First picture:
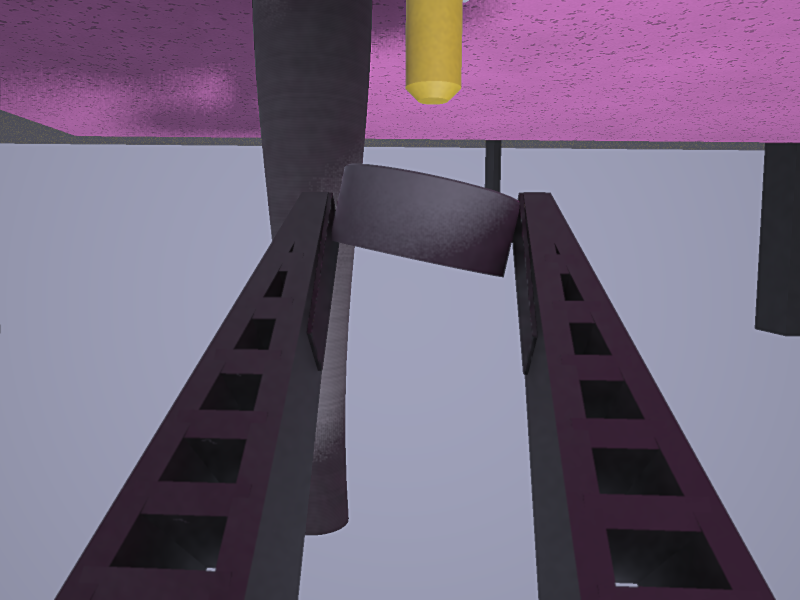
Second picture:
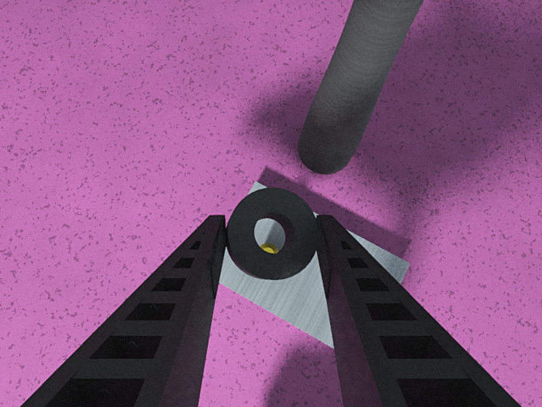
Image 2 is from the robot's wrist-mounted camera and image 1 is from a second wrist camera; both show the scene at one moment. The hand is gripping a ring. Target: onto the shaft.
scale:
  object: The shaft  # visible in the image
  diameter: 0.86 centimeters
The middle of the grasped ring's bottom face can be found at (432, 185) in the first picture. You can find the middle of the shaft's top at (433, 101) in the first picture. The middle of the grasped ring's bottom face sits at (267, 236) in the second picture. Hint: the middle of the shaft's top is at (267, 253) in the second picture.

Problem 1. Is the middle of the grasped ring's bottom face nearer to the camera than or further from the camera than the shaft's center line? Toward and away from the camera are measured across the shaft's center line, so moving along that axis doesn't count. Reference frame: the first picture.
Further
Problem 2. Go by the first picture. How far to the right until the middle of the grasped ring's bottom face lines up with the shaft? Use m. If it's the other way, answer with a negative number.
0.000
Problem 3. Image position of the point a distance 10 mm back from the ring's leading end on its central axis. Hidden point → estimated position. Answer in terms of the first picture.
(419, 245)
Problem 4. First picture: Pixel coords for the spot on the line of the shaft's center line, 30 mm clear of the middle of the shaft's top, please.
(430, 295)
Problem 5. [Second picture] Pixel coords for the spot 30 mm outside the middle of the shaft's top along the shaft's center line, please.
(266, 246)
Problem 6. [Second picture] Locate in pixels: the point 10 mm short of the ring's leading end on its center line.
(273, 233)
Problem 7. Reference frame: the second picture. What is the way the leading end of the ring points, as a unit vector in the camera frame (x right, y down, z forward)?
[-0.20, 0.20, 0.96]
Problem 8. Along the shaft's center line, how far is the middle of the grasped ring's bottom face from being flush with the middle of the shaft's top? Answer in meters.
0.012 m
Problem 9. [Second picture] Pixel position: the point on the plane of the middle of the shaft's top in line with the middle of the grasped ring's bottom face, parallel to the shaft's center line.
(267, 240)
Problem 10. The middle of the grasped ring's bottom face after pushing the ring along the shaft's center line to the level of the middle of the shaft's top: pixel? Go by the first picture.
(433, 108)
